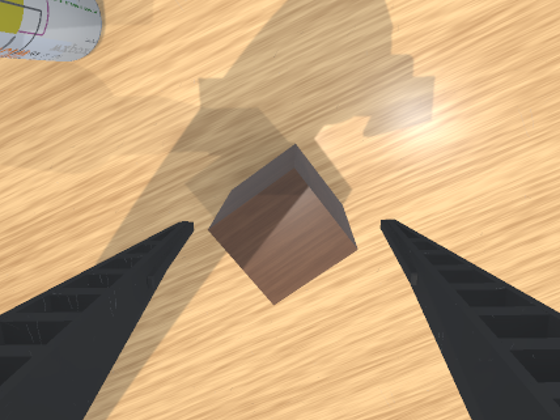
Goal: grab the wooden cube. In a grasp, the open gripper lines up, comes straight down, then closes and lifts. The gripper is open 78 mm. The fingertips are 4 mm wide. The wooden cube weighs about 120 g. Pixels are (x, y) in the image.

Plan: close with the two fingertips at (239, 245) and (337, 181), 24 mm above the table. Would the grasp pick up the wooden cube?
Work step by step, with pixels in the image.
Way in: clear.
The fingers overlap it by 34 mm from their tips.
Width at the pads: 57 mm
Once gripped, the pads press on it head-on.
Weight: about 120 g
Center of mass: (285, 215), 2 mm horizontally from the middle of where it's gripped
The pads can hold that.
Answer: Yes.
